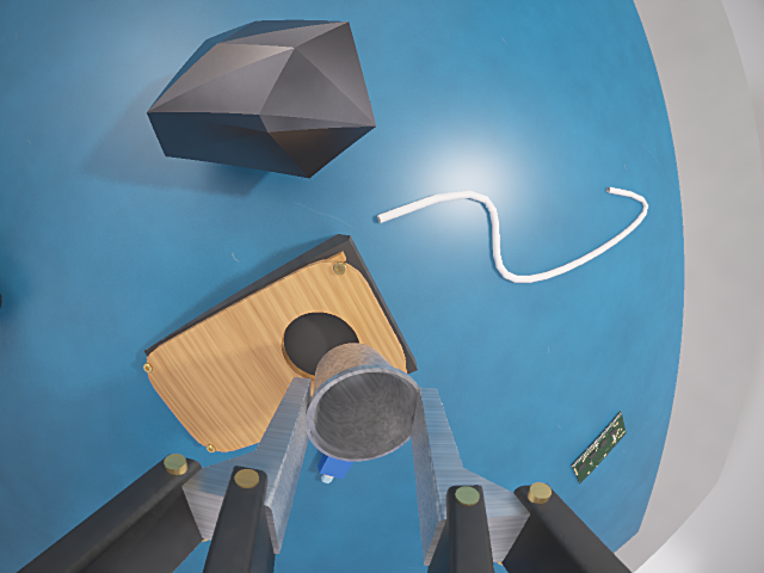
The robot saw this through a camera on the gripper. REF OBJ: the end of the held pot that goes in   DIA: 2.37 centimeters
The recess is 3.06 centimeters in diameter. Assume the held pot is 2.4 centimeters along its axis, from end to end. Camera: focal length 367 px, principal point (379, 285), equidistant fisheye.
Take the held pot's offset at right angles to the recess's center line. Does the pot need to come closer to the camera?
No.

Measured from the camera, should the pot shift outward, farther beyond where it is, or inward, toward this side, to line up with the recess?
Outward

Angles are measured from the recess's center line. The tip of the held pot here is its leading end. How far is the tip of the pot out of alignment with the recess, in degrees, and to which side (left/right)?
14 degrees, left

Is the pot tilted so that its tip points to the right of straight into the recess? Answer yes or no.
no

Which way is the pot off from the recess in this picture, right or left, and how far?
Right, 12.3 mm

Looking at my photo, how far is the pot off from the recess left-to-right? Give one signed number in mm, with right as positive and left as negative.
+12.3 mm

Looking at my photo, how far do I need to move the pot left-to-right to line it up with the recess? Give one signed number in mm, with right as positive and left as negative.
-12.3 mm
